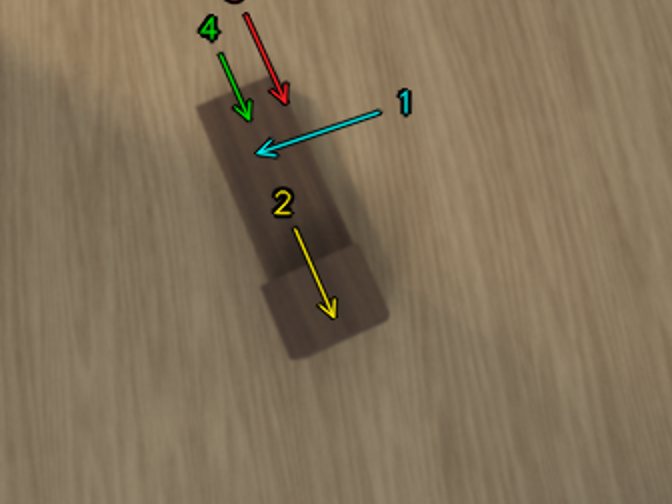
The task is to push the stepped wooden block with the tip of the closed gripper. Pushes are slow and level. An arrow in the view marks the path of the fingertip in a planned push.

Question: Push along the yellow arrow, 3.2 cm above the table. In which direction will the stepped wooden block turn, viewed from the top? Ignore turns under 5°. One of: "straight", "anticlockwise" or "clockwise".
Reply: straight

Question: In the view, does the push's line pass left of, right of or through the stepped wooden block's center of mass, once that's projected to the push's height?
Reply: Through it

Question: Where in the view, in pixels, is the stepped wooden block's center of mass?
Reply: (302, 243)

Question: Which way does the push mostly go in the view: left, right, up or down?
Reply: down

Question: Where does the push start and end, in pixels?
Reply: From (295, 228) to (333, 316)
